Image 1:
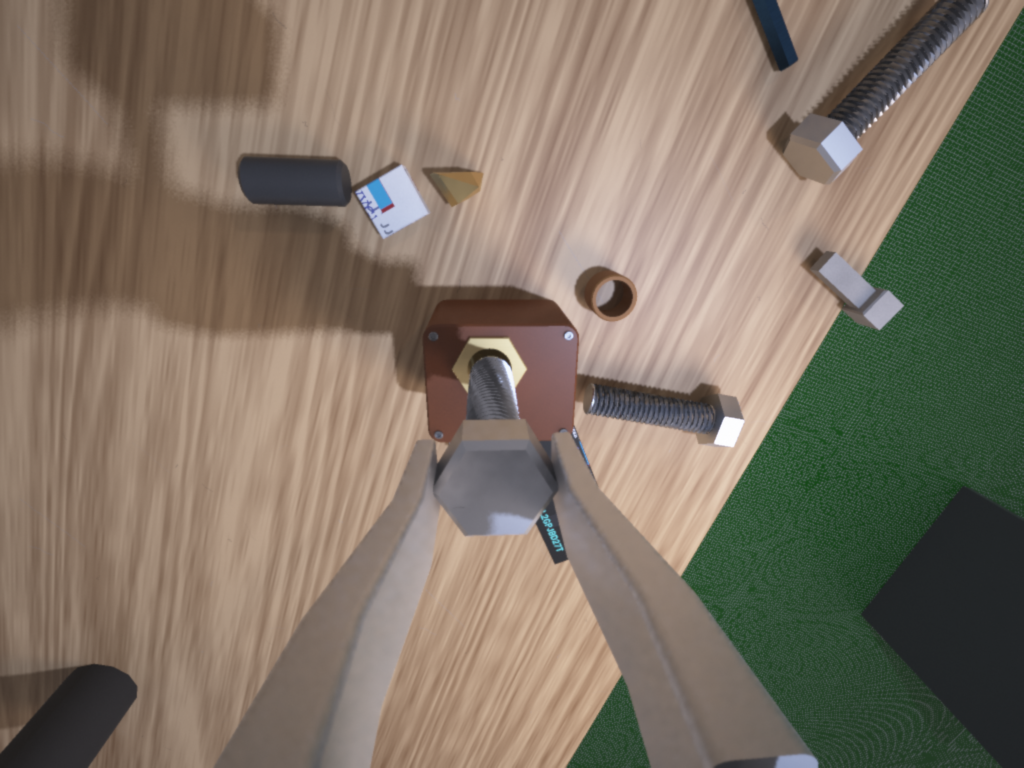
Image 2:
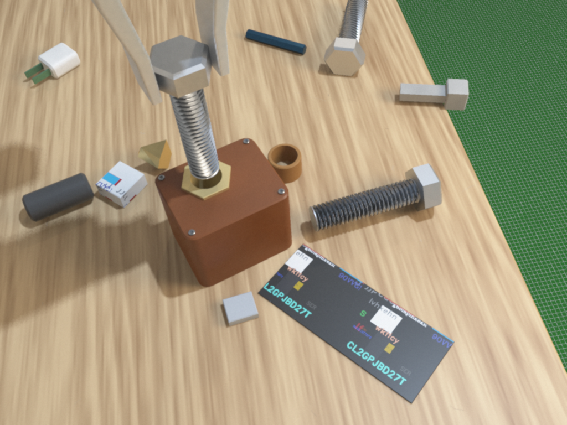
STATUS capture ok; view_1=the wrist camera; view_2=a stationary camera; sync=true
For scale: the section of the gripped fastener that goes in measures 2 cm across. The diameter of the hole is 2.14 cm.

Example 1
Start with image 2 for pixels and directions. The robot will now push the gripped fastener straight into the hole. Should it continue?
Yes. It's lined up and straight, so push it straight in.
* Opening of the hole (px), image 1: [489, 369]
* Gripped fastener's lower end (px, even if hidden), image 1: [490, 375]
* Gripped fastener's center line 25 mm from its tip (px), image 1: [491, 396]
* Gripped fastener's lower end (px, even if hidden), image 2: [204, 168]
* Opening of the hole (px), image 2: [206, 176]
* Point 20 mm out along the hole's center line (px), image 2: [201, 156]
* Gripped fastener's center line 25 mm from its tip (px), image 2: [198, 142]
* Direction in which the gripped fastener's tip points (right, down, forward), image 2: [0.05, 0.58, 0.81]
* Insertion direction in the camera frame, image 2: [0.05, 0.58, 0.81]
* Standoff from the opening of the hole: 8.1 mm
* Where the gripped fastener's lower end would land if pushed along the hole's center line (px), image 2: [206, 176]
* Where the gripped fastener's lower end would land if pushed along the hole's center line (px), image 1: [490, 370]
